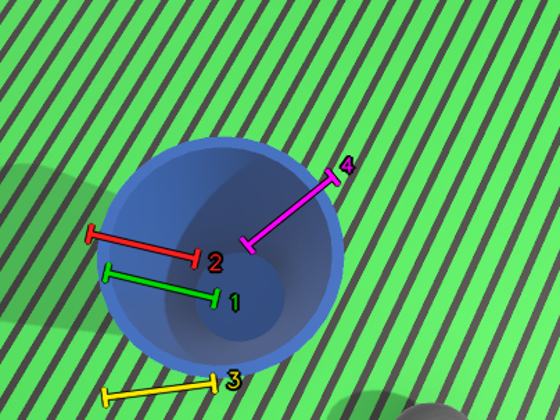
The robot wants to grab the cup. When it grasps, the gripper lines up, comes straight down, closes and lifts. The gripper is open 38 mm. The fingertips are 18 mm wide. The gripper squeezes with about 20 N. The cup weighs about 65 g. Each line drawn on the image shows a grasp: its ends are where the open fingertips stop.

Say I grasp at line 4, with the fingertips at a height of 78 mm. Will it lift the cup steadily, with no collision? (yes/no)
yes
